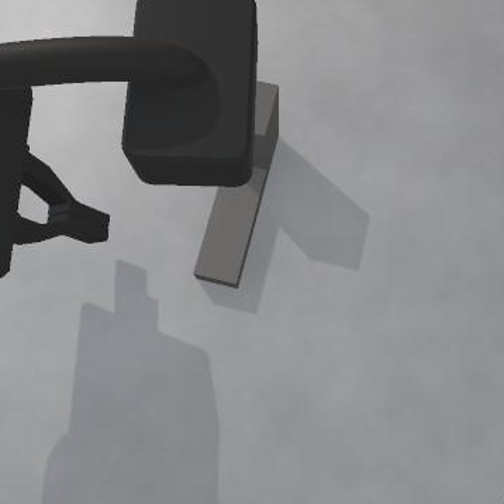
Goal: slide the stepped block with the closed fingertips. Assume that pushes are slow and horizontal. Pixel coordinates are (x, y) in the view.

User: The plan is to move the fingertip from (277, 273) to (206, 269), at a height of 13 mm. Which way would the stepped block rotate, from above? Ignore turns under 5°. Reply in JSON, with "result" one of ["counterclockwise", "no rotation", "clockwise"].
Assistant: {"result": "clockwise"}
